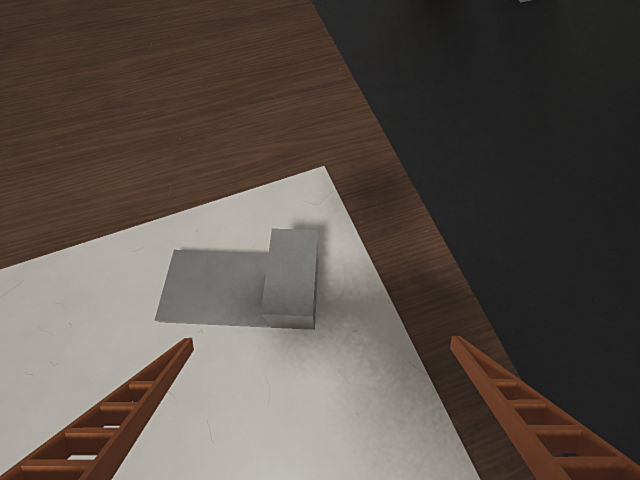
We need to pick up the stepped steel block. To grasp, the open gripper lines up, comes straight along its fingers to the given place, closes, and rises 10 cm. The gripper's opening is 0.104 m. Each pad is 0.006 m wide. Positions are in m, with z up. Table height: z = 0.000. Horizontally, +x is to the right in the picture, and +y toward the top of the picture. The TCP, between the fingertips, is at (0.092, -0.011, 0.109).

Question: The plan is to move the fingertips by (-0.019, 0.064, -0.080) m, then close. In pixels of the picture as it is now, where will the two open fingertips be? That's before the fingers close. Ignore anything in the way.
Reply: (226, 262) and (366, 261)

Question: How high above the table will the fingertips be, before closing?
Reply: 0.030 m

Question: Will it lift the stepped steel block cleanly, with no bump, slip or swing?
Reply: Yes
